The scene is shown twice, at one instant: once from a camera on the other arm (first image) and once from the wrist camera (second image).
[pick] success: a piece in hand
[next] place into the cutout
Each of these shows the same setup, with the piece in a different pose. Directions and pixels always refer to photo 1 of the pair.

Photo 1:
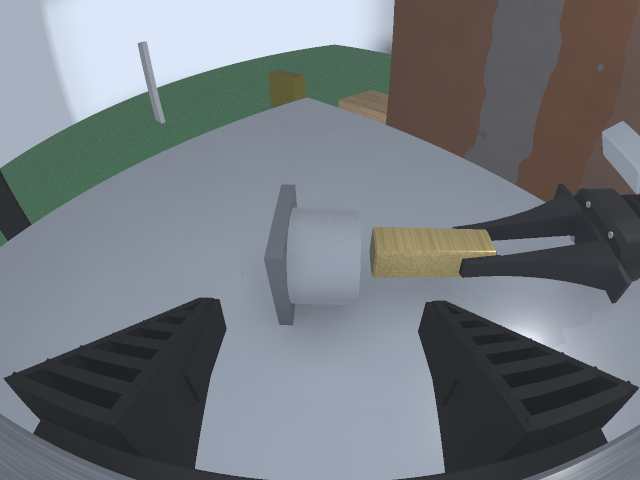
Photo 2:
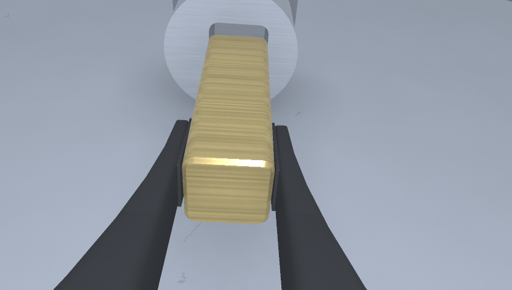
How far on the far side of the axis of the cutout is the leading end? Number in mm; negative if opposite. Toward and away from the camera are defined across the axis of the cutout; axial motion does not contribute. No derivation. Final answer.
0
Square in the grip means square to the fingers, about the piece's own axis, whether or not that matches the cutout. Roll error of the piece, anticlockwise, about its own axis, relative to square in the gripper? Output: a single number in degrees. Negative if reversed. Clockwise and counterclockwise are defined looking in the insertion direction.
0
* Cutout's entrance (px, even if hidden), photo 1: [356, 251]
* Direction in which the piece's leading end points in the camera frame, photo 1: [-1.00, -0.02, 0.04]

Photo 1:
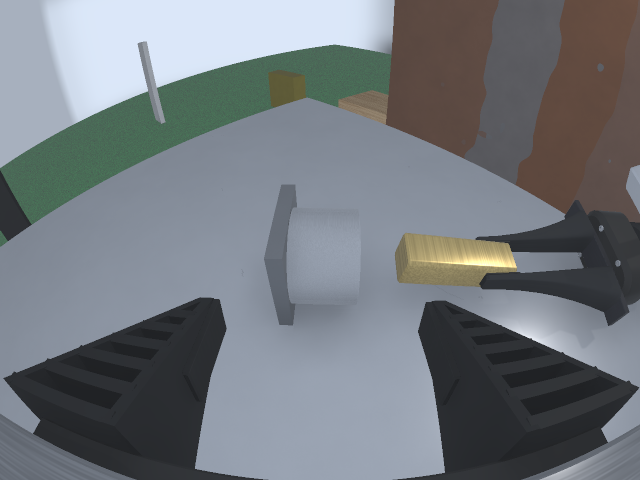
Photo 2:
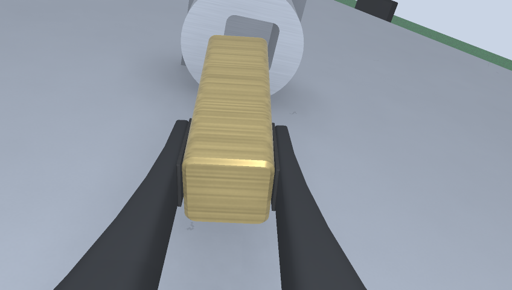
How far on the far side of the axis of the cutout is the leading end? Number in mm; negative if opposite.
-4
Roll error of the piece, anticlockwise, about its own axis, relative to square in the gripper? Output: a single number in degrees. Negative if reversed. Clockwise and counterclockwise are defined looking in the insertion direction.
0
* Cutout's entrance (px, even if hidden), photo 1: [356, 251]
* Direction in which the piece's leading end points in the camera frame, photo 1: [-1.00, -0.09, -0.03]

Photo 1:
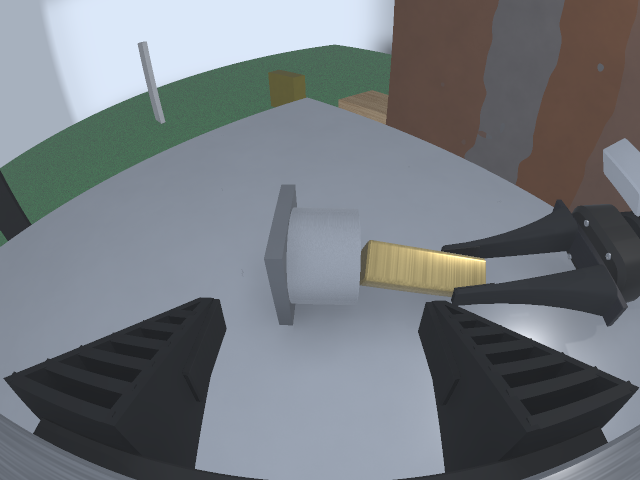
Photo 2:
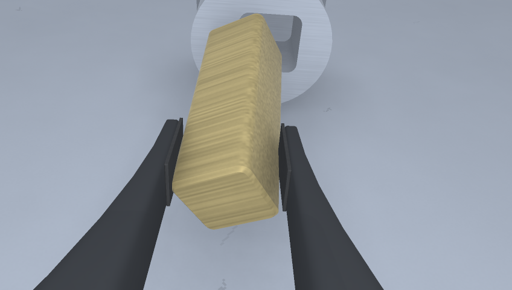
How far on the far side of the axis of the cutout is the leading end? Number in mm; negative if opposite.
-7
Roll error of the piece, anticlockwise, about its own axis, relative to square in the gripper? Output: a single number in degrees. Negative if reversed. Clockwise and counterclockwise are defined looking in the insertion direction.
28
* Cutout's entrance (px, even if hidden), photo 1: [356, 251]
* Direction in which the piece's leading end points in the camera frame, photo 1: [-0.99, -0.16, -0.03]
